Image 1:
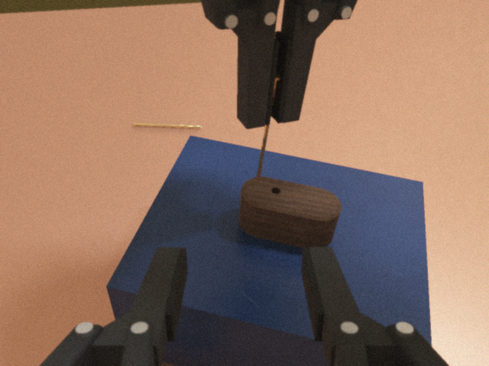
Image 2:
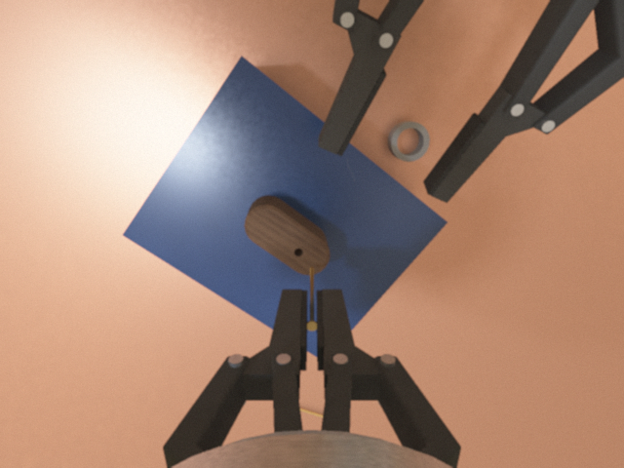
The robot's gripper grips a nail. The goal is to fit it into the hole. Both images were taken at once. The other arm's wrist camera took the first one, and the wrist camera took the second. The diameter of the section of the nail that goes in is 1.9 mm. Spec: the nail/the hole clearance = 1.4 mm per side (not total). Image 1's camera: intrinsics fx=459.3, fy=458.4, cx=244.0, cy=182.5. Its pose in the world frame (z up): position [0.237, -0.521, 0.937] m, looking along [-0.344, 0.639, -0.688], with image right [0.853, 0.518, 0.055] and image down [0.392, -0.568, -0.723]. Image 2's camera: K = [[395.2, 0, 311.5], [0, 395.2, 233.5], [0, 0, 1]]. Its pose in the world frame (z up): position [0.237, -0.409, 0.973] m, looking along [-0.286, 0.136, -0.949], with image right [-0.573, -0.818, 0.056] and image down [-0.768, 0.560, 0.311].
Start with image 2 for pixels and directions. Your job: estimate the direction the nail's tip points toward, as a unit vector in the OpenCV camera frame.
[0.00, -0.31, 0.95]
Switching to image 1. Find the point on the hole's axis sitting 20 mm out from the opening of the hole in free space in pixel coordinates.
(280, 160)
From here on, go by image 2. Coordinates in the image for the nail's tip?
(312, 266)
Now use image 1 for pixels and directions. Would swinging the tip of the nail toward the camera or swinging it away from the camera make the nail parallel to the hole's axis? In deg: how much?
Away, 2 deg
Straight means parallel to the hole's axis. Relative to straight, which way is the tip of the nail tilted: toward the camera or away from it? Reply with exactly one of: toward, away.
toward
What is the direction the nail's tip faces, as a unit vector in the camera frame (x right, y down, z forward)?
[-0.11, 0.74, 0.67]
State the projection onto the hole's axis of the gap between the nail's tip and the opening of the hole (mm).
2 mm
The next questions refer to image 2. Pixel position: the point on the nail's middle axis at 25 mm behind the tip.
(312, 287)
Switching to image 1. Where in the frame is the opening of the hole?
(276, 190)
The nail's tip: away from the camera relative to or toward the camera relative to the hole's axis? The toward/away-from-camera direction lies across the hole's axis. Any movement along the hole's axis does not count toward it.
Away
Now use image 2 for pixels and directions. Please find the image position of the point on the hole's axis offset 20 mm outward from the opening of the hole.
(299, 267)
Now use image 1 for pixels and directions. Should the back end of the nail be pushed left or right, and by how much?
Left, 3°
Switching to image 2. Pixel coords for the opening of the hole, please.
(298, 252)
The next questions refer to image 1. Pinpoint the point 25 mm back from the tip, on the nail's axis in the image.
(264, 141)
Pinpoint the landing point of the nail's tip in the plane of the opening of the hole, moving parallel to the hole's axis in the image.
(257, 184)
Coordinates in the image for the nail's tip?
(257, 181)
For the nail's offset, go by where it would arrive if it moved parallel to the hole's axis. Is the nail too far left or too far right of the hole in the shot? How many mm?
Left, 10 mm
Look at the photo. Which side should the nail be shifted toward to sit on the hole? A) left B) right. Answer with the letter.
B
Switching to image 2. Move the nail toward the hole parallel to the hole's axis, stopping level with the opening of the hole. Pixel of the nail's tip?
(311, 264)
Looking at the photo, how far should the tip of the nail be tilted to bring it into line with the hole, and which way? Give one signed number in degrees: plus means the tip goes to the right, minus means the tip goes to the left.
-3°
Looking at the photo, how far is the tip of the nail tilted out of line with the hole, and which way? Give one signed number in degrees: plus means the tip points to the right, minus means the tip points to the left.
3°
